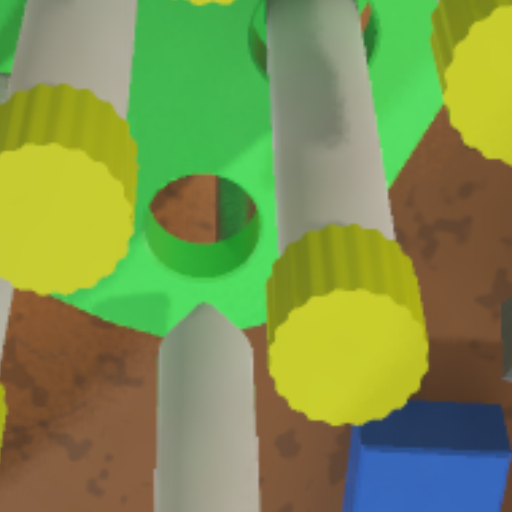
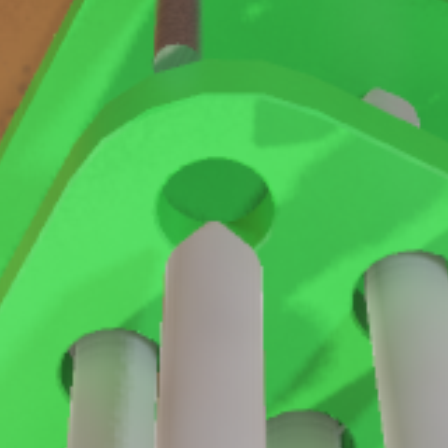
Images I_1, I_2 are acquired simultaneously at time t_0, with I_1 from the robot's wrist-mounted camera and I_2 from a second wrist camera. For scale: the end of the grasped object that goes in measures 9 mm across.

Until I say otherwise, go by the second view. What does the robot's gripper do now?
Move the grasped object 3.9 mm further from the camera. Then slide it straight in.
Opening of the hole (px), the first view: [202, 228]
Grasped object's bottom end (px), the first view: [204, 312]
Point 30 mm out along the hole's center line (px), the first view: [200, 388]
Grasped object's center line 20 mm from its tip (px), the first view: [206, 430]
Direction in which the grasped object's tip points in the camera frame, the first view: [-0.01, -0.63, 0.78]
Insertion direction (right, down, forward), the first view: [0.00, -0.61, 0.79]
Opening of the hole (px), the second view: [215, 212]
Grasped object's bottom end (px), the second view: [213, 231]
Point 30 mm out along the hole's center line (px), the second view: [218, 385]
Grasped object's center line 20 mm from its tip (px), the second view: [212, 345]
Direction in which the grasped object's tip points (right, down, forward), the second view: [0.01, -0.59, 0.81]
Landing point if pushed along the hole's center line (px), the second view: [213, 178]
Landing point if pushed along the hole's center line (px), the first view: [205, 262]
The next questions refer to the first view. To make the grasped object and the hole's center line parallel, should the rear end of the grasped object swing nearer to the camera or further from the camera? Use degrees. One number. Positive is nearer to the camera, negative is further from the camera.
1
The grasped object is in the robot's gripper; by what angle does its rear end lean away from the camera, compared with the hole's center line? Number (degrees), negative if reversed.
1
